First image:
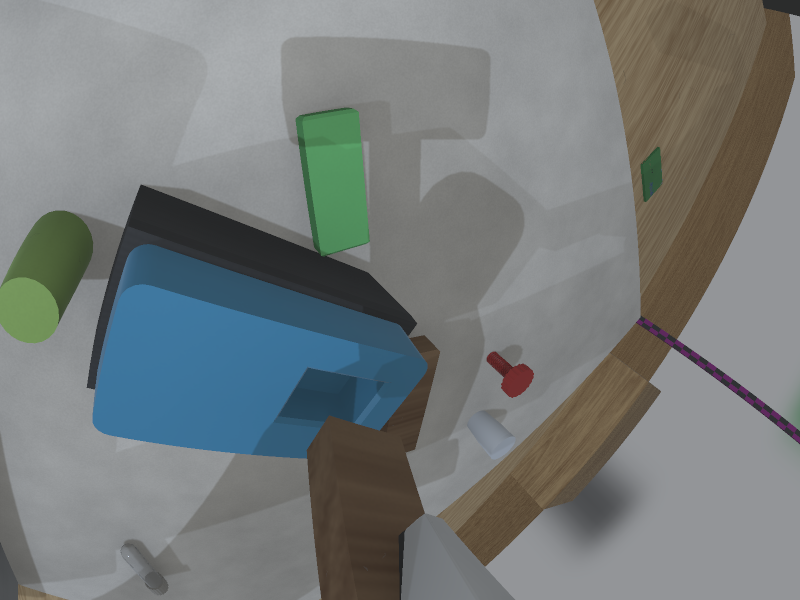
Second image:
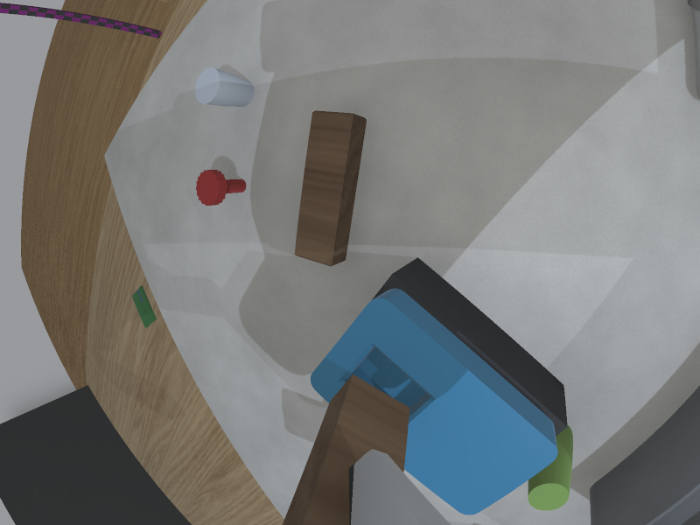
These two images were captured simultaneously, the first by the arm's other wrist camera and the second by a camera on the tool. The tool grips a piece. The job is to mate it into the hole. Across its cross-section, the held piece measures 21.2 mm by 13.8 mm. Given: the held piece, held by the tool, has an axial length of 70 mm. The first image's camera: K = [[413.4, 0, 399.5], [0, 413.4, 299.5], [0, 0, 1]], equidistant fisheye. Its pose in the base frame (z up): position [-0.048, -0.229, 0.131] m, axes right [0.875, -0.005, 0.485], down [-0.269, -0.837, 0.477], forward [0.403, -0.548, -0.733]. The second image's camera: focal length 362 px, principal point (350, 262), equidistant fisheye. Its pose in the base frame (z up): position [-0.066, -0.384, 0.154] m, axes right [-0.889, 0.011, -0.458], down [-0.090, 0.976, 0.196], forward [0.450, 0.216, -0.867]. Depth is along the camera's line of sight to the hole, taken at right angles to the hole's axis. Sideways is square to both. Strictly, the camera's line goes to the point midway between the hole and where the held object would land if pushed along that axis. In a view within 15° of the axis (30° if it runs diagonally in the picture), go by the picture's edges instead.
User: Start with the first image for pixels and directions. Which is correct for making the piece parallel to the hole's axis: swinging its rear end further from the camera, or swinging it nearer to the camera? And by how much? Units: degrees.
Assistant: further, 13 deg
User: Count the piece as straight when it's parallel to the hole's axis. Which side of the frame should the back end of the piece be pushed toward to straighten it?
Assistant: Right
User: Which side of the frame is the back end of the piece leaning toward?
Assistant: Left
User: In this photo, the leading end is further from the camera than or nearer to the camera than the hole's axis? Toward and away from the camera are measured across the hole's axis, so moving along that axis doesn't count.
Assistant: further
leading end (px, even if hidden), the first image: (353, 441)
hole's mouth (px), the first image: (334, 402)
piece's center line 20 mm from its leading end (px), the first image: (365, 501)
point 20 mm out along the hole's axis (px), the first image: (360, 459)
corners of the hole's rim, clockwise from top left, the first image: (309, 371), (386, 385), (354, 427), (279, 419)
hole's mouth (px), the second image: (384, 390)
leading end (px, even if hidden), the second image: (369, 402)
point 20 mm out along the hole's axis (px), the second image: (363, 418)
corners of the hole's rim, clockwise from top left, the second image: (372, 347), (430, 398), (395, 429), (342, 382)
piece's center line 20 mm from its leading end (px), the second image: (359, 448)
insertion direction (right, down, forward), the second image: [0.40, -0.12, 0.91]
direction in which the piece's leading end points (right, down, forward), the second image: [0.19, -0.30, 0.93]
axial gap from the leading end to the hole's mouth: 1.31 cm
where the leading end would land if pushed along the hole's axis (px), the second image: (383, 385)
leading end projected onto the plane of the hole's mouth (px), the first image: (336, 406)
